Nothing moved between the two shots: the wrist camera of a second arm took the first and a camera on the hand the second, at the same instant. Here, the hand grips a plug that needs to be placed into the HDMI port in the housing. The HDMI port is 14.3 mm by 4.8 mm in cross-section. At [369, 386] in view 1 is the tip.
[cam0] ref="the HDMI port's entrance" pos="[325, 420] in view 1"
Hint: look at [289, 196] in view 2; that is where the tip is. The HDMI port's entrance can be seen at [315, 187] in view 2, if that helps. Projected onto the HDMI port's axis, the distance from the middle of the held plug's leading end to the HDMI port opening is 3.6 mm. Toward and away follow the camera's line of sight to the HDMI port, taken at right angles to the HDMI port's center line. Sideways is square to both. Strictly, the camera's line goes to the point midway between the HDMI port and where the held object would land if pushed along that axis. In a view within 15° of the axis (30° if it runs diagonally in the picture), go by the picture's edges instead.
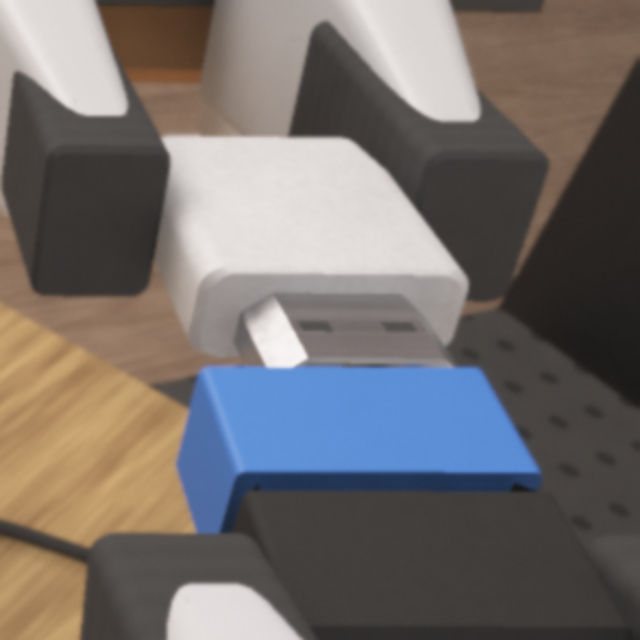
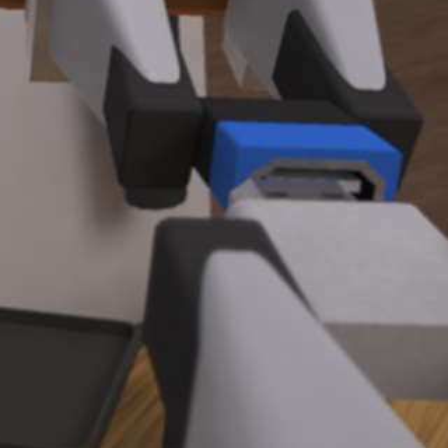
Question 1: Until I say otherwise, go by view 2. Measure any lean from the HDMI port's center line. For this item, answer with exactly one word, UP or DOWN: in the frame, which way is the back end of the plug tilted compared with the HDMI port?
DOWN
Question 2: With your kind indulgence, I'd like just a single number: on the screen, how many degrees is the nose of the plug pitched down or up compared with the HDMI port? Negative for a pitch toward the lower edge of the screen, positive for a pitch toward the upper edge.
+5°
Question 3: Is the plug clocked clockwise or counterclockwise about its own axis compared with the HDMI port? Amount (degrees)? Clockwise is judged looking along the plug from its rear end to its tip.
0°
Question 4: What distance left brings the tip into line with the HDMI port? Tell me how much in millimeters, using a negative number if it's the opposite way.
-4
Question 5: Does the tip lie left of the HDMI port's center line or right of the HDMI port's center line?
Left
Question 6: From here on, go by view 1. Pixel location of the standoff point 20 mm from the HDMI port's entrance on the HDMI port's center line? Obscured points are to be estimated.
[251, 251]
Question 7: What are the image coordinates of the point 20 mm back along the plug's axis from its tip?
[286, 243]
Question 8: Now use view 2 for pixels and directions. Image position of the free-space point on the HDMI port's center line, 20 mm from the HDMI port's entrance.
[388, 258]
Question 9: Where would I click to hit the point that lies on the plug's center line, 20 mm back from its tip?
[357, 288]
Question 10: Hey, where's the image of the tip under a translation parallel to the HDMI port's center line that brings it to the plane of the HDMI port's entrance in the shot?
[279, 185]
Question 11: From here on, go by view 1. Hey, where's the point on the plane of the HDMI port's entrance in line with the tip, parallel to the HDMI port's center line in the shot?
[386, 420]
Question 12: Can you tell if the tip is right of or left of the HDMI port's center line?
Right
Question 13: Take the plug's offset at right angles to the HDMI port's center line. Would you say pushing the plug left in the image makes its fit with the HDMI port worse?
No
